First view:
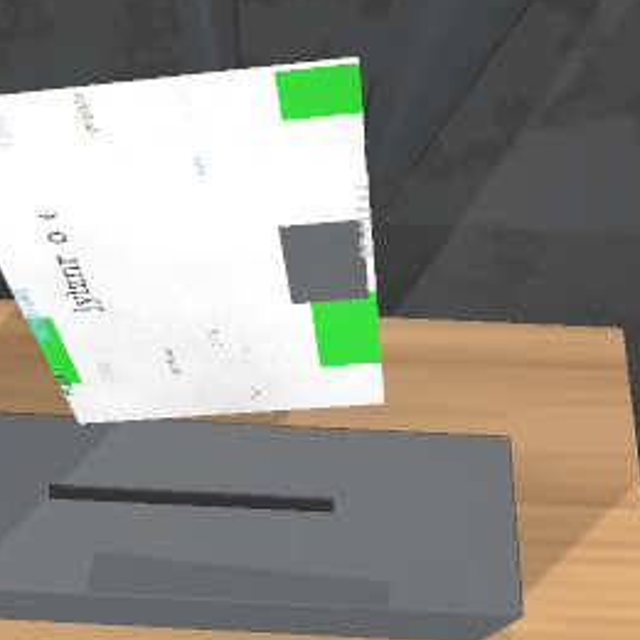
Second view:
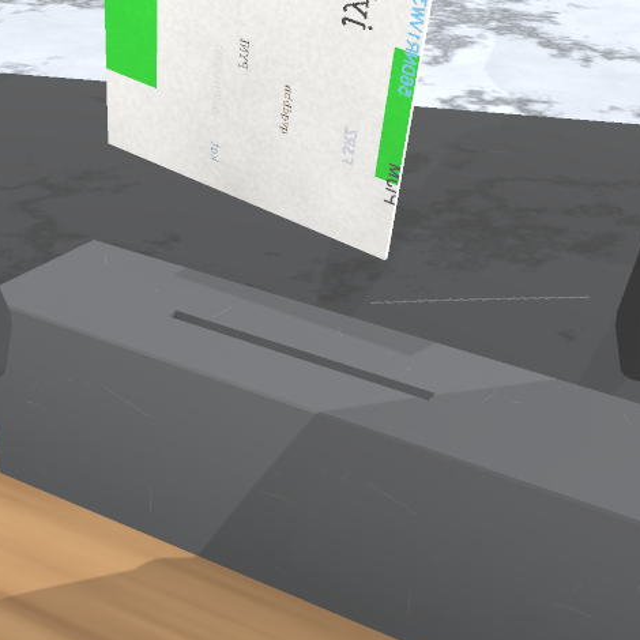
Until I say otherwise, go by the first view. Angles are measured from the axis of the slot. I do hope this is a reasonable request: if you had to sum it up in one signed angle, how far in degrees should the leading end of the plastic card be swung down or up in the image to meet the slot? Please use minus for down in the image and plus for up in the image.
+10°

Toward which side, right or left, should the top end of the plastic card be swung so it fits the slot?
right

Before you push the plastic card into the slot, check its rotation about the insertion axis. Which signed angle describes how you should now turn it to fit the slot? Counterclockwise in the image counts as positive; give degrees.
-3°

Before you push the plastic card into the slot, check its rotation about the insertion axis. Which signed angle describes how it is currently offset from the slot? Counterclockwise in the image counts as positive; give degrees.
+3°

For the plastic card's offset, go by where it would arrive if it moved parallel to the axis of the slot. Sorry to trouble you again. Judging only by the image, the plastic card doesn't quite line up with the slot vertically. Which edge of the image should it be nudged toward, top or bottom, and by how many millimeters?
Bottom, 8.0 mm

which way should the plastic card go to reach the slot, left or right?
left
